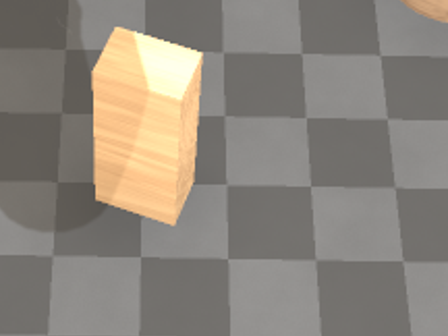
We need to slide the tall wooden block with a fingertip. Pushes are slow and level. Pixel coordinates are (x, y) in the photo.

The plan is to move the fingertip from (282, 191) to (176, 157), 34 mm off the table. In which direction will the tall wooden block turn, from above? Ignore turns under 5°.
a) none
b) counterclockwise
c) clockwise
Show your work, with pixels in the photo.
In the photo, it goes mostly left.
The center of mass is at (146, 129). Projected to the push's height, it's at (145, 147).
The push's line passes through the center of mass.
Pushing left, through the center of mass, slides it with almost no turn.
Answer: a
